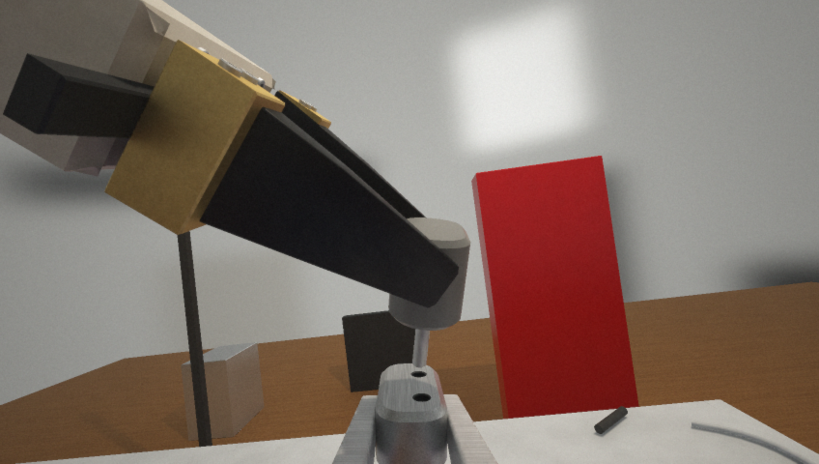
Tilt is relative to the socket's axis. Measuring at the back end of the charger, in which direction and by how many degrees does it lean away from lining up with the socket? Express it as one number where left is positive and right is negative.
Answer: -6°

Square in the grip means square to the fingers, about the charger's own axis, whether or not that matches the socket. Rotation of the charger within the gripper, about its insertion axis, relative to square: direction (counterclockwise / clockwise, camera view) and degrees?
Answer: clockwise, 4°

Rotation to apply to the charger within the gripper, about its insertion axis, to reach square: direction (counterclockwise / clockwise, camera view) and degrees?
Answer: counterclockwise, 4°

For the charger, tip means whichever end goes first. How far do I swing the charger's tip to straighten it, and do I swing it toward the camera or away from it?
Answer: 13°, toward the camera

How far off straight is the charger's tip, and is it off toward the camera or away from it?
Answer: 13°, away from the camera

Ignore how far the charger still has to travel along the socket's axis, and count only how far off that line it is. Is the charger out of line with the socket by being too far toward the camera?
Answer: Yes

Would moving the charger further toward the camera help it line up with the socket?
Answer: No

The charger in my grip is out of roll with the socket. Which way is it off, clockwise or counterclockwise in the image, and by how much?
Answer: Clockwise, by 4°.

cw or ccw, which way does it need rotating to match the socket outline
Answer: ccw
